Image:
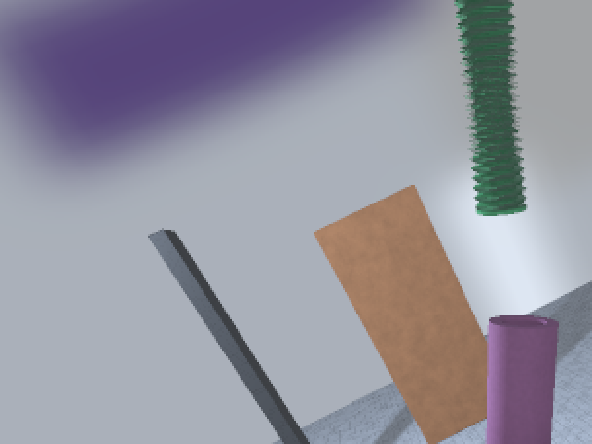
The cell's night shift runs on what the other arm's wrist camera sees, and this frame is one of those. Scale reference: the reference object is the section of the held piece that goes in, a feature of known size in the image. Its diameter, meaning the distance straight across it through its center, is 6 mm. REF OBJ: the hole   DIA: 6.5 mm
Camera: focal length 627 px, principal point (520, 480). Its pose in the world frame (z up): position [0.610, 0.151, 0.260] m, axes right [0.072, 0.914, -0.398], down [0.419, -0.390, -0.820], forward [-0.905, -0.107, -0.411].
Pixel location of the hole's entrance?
(523, 321)

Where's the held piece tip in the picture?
(501, 211)

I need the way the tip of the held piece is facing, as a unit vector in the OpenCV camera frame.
[0.08, 0.85, 0.51]

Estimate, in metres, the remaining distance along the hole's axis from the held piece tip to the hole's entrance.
0.016 m

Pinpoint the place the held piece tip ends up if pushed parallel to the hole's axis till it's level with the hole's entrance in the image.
(497, 353)

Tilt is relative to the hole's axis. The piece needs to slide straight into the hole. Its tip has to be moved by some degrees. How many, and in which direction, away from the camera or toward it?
6 degrees, toward the camera.

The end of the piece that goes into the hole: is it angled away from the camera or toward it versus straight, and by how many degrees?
Away from the camera, 6°

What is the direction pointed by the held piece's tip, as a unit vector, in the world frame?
[-0.10, -0.32, -0.94]

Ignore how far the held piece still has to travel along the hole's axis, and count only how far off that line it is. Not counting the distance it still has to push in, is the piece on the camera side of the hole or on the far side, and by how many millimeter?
On the camera side, 22 mm.

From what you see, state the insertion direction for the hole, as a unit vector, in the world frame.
[0.00, -0.44, -0.90]

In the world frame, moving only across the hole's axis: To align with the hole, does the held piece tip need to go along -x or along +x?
-x

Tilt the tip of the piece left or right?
Left
